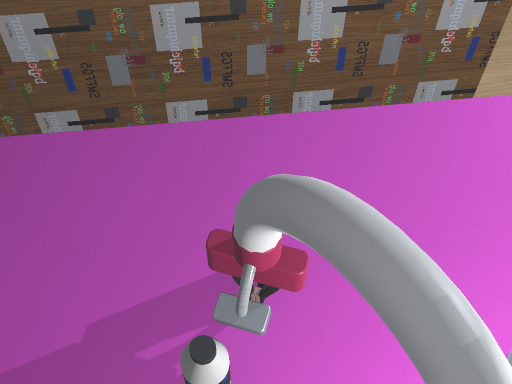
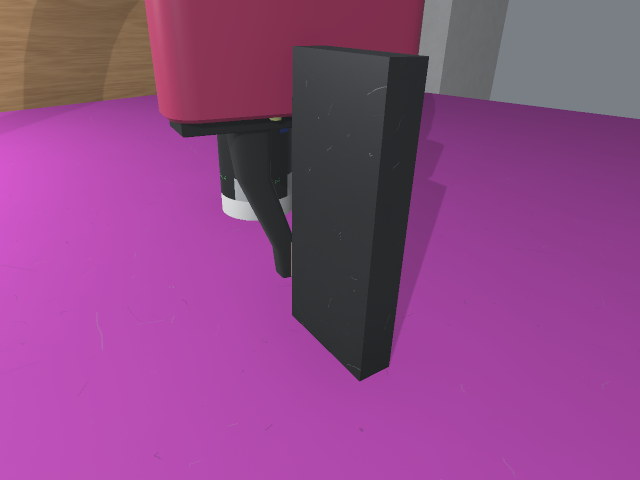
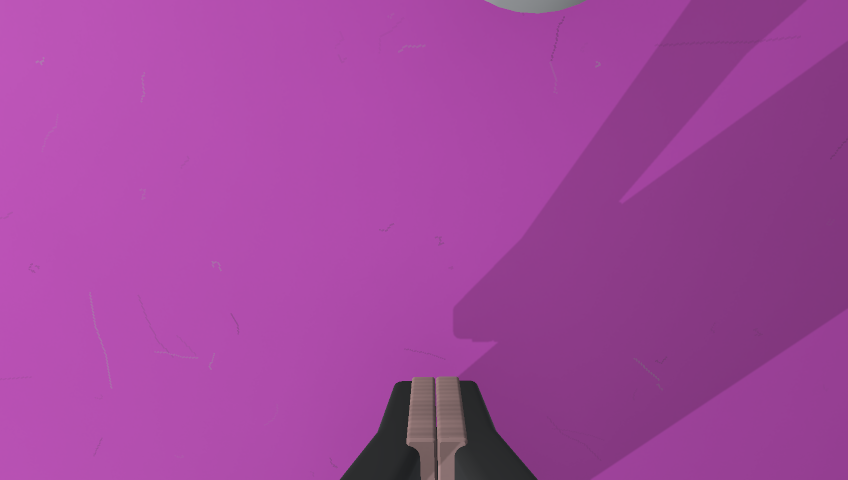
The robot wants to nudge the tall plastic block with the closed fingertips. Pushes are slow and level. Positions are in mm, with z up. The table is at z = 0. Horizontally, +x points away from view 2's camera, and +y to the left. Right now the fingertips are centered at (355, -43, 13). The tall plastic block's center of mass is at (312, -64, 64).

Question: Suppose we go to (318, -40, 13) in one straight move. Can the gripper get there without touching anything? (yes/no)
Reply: no

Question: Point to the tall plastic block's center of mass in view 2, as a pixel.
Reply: (344, 217)
